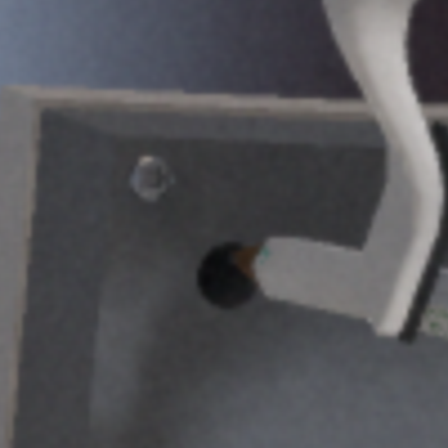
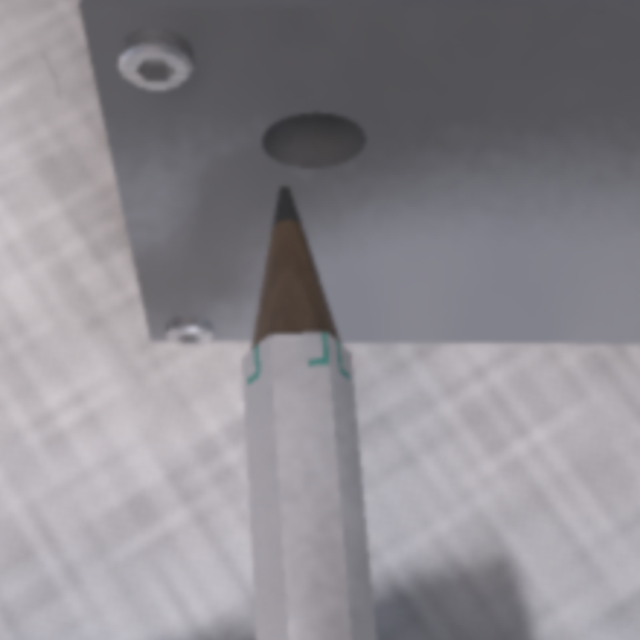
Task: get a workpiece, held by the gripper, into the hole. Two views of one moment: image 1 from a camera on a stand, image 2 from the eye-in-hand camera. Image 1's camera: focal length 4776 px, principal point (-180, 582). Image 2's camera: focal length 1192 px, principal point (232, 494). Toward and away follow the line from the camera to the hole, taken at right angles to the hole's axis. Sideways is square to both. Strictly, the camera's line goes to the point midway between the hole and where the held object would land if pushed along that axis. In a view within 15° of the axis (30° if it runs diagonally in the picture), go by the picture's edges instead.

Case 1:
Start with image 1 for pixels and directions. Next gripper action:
Swing the workpiece's tail end 5 degrees toward the bottom of the picture, pivoting on its leading end. Shift the workpiece 2.6 mm toward the bottom of the picture and 3.9 mm to the far side. Then guide it straight in.
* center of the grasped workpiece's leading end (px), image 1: (231, 256)
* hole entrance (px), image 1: (229, 275)
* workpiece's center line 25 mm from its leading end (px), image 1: (311, 273)
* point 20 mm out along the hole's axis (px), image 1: (283, 299)
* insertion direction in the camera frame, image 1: [-0.29, -0.22, 0.93]
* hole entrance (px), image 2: (313, 141)
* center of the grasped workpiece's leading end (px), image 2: (284, 188)
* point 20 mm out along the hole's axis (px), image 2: (315, 345)
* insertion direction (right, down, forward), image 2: [0.01, -0.97, 0.25]
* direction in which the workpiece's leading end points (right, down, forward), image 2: [-0.05, -0.95, 0.32]
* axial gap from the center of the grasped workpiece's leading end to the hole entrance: 6.9 mm
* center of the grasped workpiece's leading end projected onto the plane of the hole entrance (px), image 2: (284, 118)
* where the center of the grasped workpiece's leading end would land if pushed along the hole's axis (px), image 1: (213, 248)

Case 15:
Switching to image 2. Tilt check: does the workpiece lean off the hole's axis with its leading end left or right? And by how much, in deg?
4 degrees left
